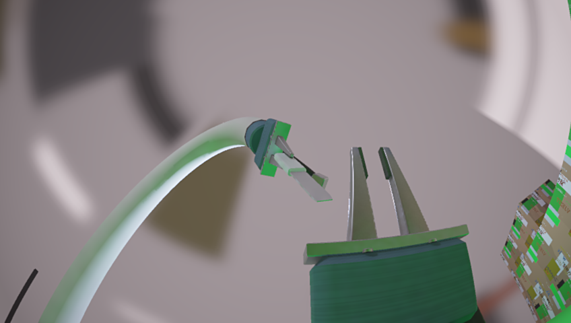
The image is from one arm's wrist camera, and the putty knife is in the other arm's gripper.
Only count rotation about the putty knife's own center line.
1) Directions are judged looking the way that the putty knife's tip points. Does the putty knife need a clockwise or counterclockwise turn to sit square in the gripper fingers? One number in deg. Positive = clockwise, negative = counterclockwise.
-15
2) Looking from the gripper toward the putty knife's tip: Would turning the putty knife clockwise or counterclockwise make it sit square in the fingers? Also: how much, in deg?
counterclockwise, 15°
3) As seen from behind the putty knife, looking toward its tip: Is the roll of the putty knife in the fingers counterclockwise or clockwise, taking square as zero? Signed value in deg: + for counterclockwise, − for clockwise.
-15
